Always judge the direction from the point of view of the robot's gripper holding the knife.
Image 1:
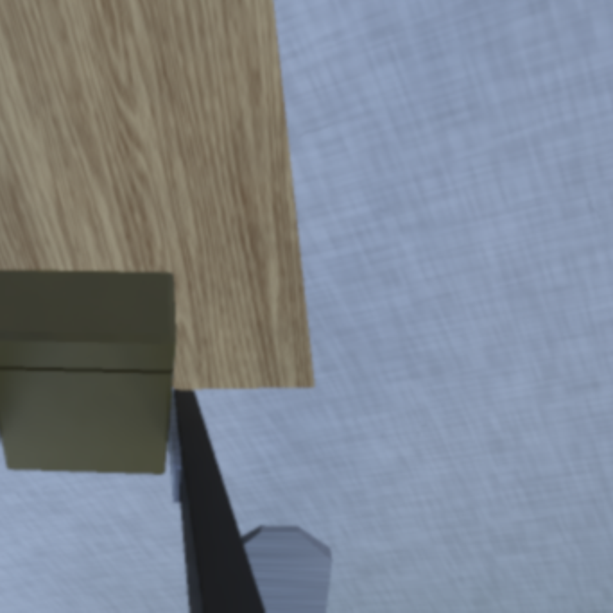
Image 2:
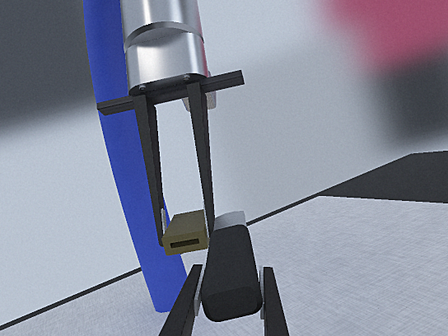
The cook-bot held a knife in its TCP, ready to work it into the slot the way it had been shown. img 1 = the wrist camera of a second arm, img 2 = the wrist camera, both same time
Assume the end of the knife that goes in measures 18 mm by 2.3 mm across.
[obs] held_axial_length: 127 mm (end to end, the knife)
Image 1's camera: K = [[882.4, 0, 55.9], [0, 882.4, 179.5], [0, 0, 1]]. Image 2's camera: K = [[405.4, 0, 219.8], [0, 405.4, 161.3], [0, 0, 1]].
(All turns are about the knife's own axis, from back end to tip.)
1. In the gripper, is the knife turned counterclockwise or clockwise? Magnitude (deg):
counterclockwise, 15 degrees
